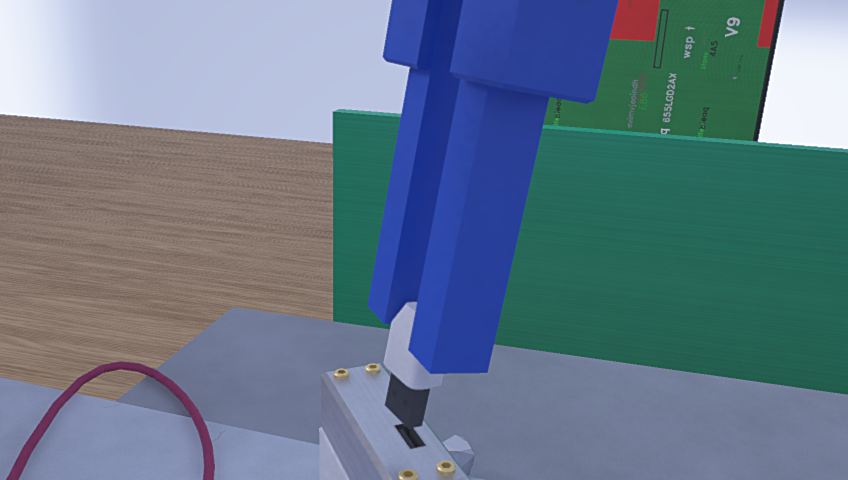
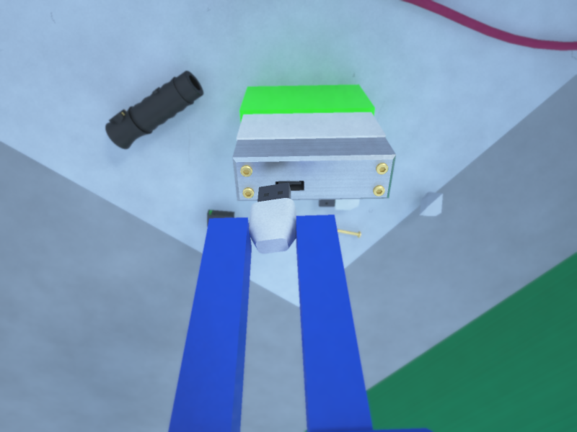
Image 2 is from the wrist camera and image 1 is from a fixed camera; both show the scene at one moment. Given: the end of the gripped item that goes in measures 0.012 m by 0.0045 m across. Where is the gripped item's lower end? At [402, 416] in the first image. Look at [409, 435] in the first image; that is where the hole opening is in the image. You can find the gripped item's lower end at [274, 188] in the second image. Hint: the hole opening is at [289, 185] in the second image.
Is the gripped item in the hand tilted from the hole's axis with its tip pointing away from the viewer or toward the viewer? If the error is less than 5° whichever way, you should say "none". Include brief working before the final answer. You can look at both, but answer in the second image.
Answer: Tip at [274, 188]
20 mm back along its center line: [273, 224]
If it were straight, that would be at [273, 217]
The difference has a component of 7.8 px away from the viewer
At about 2.36 px/mm, that's 7.8 / 2.36 = 3.3 mm
Its rear end leans asin(3.3 / 20) = 9° that way, so its tip points toward the viewer
=> Toward
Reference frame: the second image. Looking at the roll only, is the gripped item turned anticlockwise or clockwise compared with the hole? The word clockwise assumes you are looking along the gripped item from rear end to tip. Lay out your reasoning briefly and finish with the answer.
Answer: Across its tip, its midline runs from [260, 191] to [290, 186]
Matched to the hole, that would run from [259, 188] to [290, 188]
So it's rolled about 10° anticlockwise
=> Anticlockwise
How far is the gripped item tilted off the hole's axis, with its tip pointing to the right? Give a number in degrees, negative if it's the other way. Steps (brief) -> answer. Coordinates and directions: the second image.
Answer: Tip at [274, 188]
20 mm back along its center line: [273, 224]
If it were straight, that would be at [273, 217]
The difference has a component of 0.5 px to the left
At about 2.88 px/mm, that's 0.5 / 2.88 = 0.2 mm
Its rear end leans asin(0.2 / 20) = 1° that way, so its tip points to the right
=> 1
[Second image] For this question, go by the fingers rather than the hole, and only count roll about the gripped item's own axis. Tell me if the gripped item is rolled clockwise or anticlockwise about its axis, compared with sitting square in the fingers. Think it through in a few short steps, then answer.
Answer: Across its tip, its midline runs from [260, 191] to [290, 186]
Square in the fingers, that would run from [259, 188] to [290, 188]
So it's rolled about 10° anticlockwise
=> Anticlockwise
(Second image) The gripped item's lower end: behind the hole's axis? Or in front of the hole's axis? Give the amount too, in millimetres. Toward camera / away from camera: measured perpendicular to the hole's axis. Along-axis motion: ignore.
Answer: 4.6 mm in front
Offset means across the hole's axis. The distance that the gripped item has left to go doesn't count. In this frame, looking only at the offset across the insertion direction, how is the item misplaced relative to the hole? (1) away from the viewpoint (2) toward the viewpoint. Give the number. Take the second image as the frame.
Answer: 2
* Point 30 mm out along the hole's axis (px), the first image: [413, 336]
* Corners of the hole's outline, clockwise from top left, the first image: [393, 425], [409, 422], [426, 445], [410, 449]
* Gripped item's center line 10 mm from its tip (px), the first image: [410, 381]
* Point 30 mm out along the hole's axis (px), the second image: [290, 227]
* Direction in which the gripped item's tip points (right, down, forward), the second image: [0.00, -0.68, 0.73]
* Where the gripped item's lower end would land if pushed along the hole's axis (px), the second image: [275, 176]
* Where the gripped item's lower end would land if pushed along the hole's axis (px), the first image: [401, 450]
